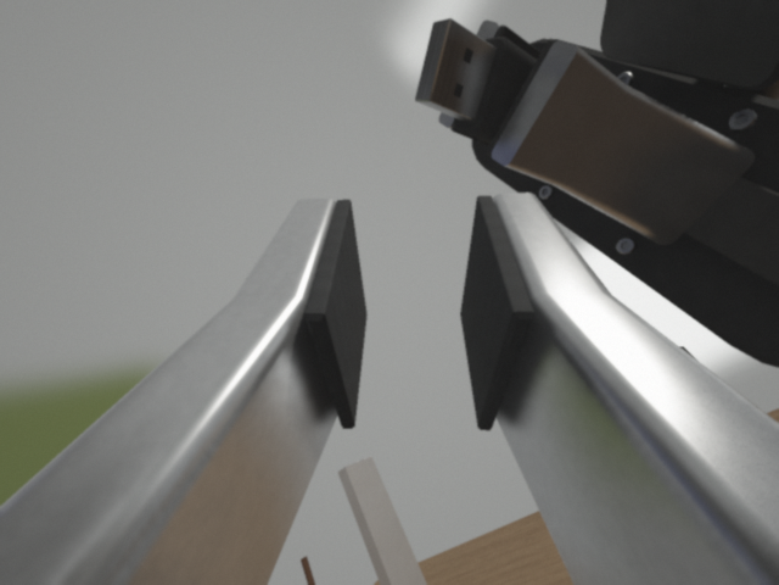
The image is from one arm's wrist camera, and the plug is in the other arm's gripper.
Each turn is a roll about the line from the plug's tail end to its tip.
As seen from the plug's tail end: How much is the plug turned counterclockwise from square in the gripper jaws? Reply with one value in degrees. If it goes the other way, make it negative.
-16
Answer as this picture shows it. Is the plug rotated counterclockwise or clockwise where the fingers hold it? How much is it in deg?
16 degrees counterclockwise
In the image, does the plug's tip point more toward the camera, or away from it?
toward
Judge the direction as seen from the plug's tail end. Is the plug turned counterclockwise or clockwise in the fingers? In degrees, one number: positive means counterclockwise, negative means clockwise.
-16
